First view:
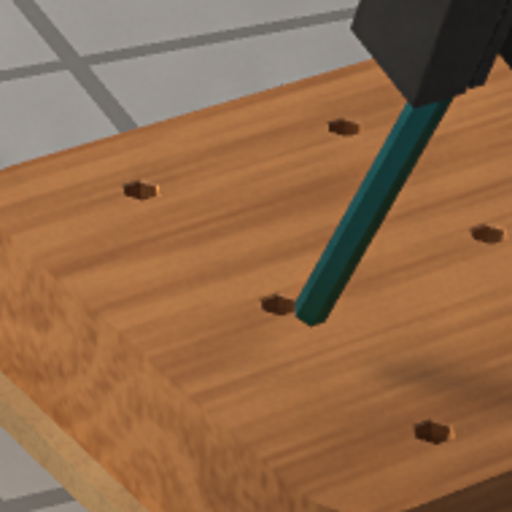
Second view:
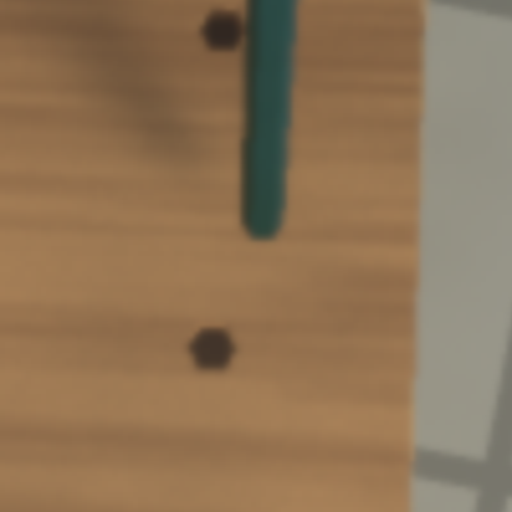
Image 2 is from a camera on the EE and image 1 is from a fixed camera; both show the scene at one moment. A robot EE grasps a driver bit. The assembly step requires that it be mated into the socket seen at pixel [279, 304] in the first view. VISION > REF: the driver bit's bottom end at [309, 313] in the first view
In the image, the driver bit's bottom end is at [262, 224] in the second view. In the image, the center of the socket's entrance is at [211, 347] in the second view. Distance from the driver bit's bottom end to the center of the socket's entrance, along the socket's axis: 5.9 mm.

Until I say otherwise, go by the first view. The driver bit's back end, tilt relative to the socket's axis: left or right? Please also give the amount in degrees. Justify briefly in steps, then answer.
Tip at [309, 313]
30 mm back along its center line: [407, 140]
If it were straight, that would be at [322, 63]
The difference has a component of 87.3 px right
At about 10.06 px/mm, that's 87.3 / 10.06 = 8.7 mm
Its back end leans asin(8.7 / 30) = 17° that way, so its tip points left
=> Right, 17°
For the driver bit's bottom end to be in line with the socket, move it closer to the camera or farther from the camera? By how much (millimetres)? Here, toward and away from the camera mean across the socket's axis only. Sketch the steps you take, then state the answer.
Tip at [309, 313], socket at [279, 304]
Gap along the axis ≈ 5.9 mm
Pushed straight in, it lands at [306, 360]
Its miss has a component of 54.7 px closer to the camera
Scale that way ≈ 5.1 px/mm
Offset = 54.7 / 5.1 = 10.7 mm
=> Farther, 10.7 mm
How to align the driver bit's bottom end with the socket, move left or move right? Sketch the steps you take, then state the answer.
Tip at [309, 313], socket at [279, 304]
Gap along the axis ≈ 5.9 mm
Pushed straight in, it lands at [306, 360]
Its miss has a component of 29.6 px right
Scale that way ≈ 9.31 px/mm
Offset = 29.6 / 9.31 = 3.2 mm
=> Left
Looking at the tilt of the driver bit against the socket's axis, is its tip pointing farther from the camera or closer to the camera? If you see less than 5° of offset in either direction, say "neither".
Farther
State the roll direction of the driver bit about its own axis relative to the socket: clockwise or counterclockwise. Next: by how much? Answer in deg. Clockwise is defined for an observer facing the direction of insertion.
Hard to tell from this view: somewhere between 13° clockwise and 15° counterclockwise. A closer look or another angle would help.
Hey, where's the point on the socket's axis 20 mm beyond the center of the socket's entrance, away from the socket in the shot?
[287, 145]
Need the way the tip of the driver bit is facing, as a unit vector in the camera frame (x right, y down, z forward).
[-0.33, 0.58, 0.74]
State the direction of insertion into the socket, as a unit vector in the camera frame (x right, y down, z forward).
[-0.05, 0.85, 0.52]
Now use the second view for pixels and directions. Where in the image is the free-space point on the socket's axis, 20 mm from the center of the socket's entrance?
[220, 341]
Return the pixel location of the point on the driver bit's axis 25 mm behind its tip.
[269, 59]
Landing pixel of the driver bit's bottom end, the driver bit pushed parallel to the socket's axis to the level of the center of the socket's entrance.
[258, 229]
